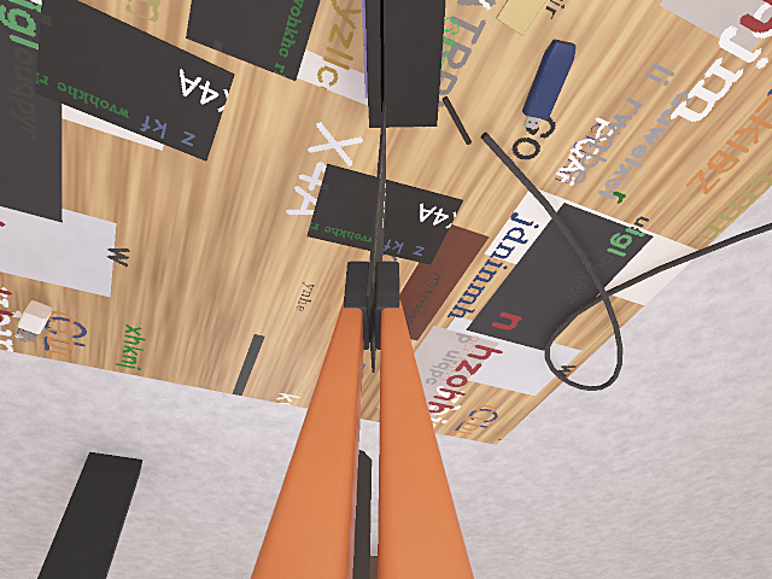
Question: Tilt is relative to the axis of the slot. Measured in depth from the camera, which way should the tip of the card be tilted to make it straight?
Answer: Away from the camera
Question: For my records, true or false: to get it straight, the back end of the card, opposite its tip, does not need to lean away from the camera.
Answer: True
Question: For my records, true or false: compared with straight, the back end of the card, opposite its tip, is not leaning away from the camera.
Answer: False
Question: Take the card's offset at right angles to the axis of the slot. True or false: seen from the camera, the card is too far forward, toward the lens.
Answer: False
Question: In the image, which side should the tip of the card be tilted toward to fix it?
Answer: Left
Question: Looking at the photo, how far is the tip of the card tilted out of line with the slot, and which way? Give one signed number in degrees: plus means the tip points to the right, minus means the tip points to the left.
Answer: 7°
